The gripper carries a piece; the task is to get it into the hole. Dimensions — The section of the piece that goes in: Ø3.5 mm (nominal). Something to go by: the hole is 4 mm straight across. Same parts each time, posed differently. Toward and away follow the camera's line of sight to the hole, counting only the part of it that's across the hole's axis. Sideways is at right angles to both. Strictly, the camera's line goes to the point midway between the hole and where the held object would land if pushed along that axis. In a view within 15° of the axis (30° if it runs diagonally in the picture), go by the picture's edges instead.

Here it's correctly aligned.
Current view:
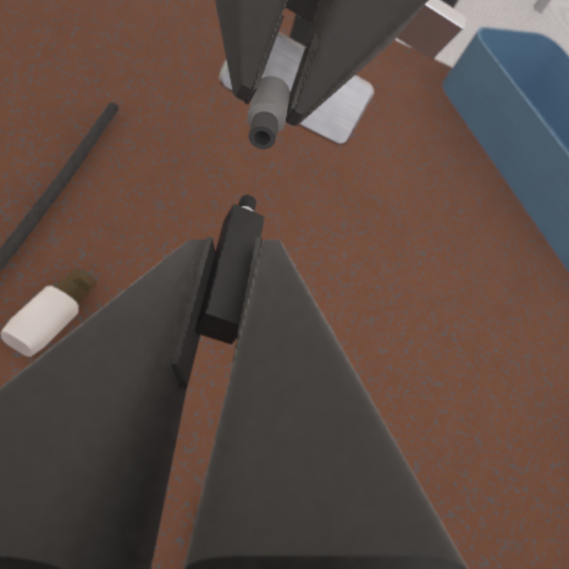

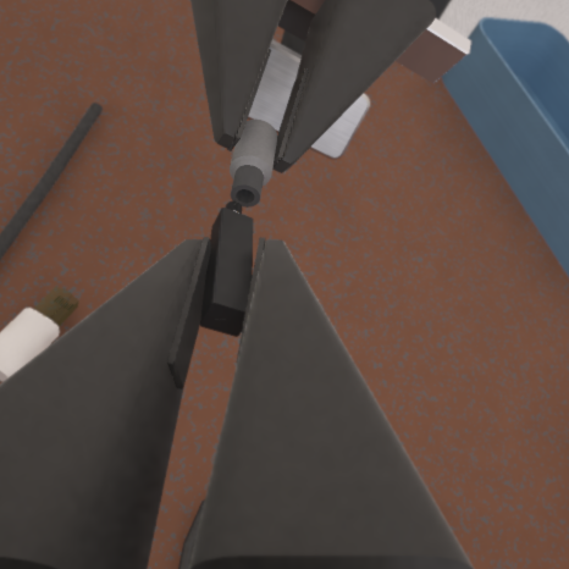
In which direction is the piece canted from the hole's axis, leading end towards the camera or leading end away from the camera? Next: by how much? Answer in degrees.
away, 11°
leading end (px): [233, 207]
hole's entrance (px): [245, 196]

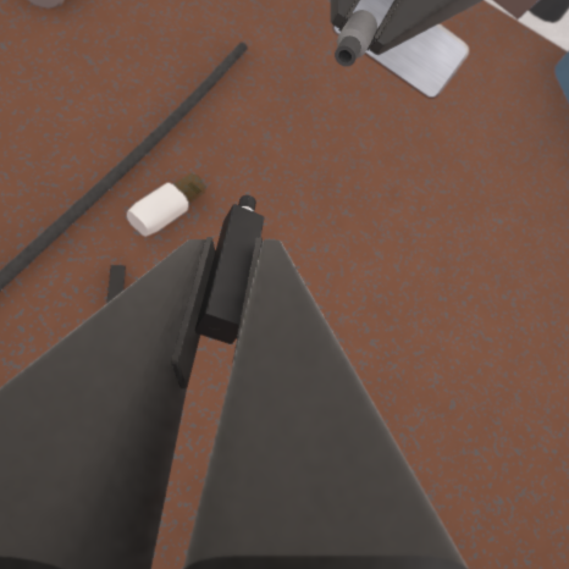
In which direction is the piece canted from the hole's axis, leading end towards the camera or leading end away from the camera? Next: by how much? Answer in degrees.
away, 8°
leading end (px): [247, 201]
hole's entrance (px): [345, 56]

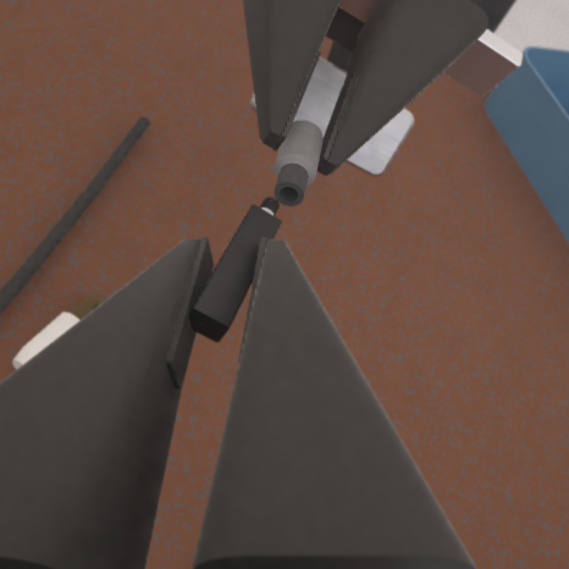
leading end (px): [271, 203]
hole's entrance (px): [289, 194]
